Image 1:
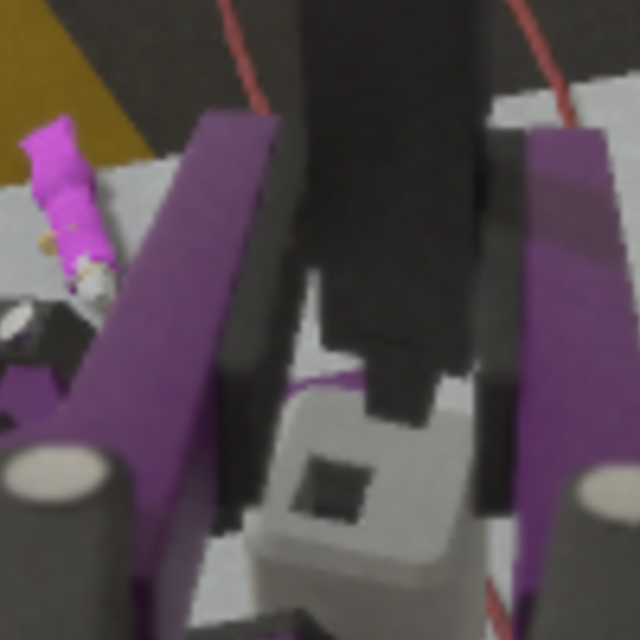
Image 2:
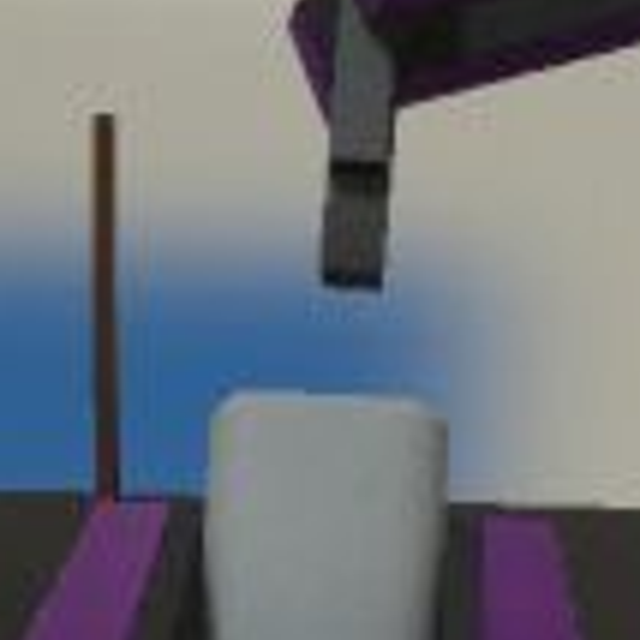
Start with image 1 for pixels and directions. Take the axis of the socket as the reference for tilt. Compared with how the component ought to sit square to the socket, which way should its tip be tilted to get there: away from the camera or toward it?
Toward it
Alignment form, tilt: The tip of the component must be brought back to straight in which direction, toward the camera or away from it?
The tip must be brought back 2° toward the camera.
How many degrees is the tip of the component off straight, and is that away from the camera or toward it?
2°, away from the camera
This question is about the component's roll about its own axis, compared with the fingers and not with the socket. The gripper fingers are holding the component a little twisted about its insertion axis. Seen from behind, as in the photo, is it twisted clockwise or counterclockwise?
Clockwise
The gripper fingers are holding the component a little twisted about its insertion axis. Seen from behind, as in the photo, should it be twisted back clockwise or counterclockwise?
Counterclockwise
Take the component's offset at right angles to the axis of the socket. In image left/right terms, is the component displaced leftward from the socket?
No
